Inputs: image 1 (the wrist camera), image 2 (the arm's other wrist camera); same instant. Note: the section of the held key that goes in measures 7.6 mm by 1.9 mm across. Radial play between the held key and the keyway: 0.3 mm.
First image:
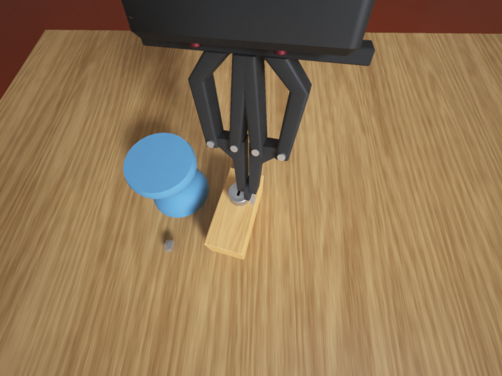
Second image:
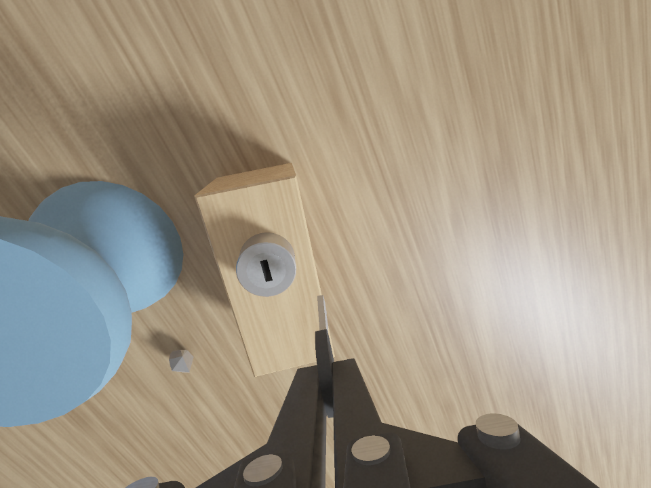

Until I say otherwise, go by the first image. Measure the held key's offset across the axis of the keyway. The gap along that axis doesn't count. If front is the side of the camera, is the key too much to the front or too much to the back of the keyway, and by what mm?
Too much to the front, 15.3 mm.
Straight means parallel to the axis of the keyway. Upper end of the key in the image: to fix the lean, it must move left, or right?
right
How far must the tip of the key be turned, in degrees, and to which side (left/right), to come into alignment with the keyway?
5 degrees, left
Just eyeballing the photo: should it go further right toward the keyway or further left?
It should go further left.
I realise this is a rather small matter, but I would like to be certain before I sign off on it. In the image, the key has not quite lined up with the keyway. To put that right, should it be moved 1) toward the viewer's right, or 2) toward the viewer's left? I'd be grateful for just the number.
2
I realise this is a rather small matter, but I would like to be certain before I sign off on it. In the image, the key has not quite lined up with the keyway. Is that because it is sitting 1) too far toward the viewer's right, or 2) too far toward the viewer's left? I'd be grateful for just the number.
1
